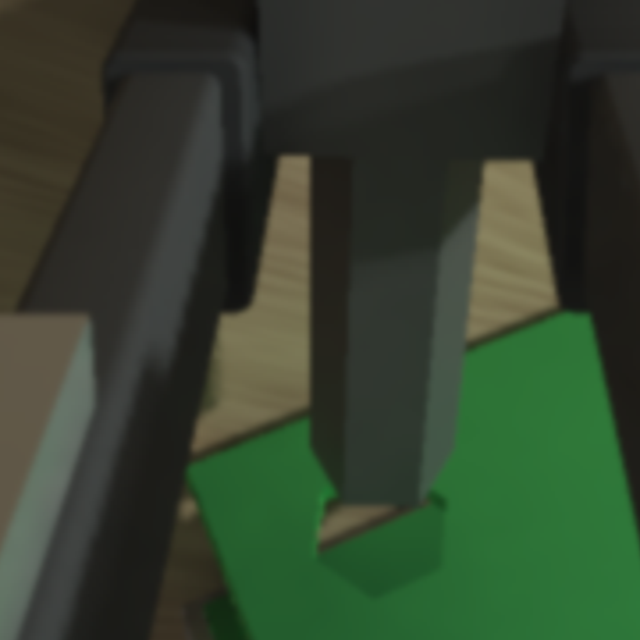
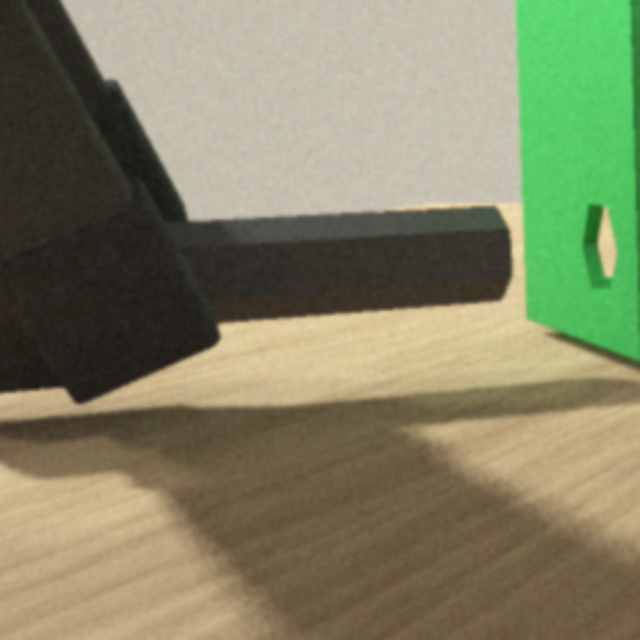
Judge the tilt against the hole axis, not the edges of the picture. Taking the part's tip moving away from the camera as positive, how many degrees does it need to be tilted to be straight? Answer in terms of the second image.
2°
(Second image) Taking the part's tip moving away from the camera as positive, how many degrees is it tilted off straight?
-2°
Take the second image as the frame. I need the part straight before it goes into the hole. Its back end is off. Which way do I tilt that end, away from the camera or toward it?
Toward the camera.
